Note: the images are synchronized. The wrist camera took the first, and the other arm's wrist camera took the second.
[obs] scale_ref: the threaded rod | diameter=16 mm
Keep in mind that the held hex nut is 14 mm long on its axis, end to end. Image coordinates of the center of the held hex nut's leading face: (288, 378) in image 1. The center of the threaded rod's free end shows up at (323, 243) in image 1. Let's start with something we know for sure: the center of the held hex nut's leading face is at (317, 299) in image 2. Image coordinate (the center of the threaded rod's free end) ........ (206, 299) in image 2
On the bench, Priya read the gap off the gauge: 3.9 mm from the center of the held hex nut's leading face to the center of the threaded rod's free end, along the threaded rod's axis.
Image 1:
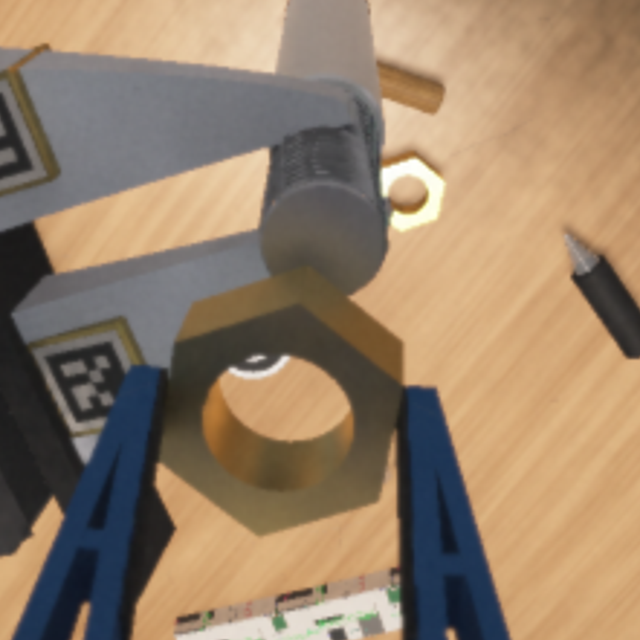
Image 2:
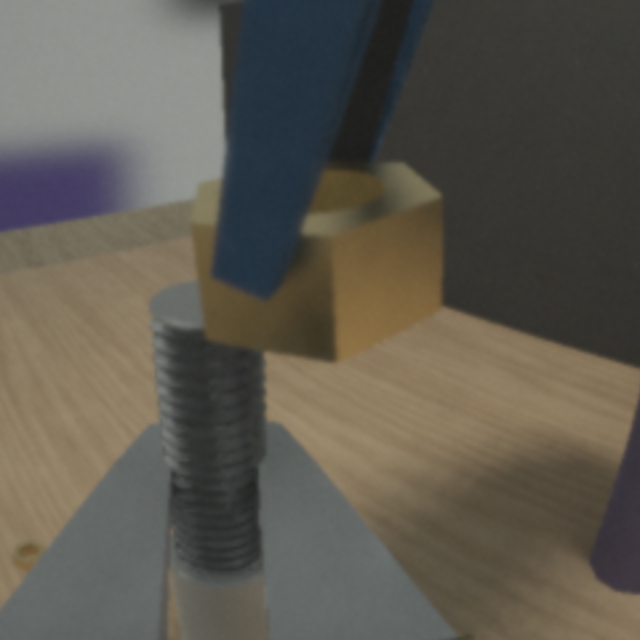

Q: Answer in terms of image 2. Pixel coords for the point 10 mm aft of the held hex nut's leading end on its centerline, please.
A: (312, 220)
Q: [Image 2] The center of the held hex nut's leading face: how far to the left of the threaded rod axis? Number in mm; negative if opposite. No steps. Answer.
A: -14
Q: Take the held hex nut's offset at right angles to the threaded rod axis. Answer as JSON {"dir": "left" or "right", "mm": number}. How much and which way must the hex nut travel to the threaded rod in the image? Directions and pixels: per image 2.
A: {"dir": "left", "mm": 14}
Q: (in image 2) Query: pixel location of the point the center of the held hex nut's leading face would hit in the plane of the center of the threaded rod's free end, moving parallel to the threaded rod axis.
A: (316, 328)
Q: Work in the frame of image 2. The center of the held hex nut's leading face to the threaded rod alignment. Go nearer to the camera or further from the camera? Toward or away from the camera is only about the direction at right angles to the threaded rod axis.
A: Further
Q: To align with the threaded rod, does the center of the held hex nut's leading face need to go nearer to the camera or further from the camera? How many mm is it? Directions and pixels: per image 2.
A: Further, 9 mm
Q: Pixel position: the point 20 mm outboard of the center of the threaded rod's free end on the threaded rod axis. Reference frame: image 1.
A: (322, 309)
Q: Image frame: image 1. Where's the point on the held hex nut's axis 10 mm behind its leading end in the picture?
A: (280, 411)
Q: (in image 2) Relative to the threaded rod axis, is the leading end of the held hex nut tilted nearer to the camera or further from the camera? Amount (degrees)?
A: Further, 2 degrees
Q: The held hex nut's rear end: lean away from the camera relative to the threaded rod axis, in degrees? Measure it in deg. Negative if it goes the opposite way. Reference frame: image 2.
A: -2
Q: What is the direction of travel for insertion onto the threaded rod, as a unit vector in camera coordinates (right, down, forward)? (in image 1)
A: [-0.07, -0.25, 0.96]
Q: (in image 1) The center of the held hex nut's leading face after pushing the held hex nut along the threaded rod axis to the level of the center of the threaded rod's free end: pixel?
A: (289, 364)
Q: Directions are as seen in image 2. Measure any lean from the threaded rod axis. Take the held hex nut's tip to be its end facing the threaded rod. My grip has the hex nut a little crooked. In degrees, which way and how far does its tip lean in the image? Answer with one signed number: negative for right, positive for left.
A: -4°
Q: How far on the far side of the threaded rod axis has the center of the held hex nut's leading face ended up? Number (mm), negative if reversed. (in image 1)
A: 16
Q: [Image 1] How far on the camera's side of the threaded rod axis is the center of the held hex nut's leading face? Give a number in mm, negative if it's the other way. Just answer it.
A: -16
